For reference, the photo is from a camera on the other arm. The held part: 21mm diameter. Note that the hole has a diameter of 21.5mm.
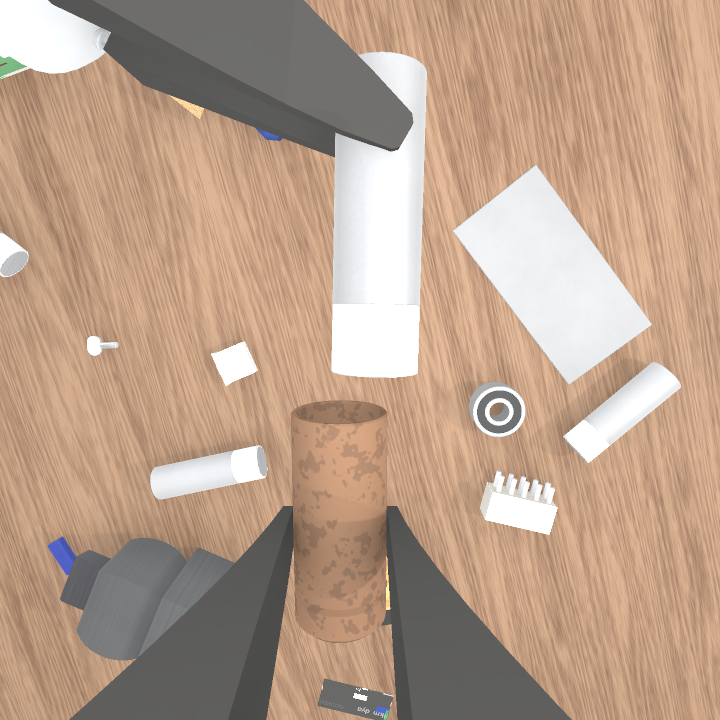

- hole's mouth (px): (339, 411)
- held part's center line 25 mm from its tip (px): (376, 269)
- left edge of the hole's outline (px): (296, 411)
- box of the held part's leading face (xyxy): [331, 368, 417, 378]
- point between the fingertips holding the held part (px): (401, 149)
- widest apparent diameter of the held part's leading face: 86 px
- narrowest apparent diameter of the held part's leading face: 10 px
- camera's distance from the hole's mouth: 12.9 cm
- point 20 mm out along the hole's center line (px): (338, 331)
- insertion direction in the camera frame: [0.00, 0.99, 0.16]
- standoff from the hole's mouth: 9.9 mm
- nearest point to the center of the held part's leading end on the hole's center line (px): (339, 372)
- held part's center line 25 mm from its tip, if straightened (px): (374, 268)
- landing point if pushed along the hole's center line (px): (374, 412)
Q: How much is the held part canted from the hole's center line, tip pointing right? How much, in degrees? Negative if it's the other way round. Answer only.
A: -1
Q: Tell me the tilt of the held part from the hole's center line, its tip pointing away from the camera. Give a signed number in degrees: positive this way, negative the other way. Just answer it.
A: -4
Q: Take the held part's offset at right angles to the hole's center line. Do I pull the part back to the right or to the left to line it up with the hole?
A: left
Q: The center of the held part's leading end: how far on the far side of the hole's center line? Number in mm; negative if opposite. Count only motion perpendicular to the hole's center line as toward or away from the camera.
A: -1.2
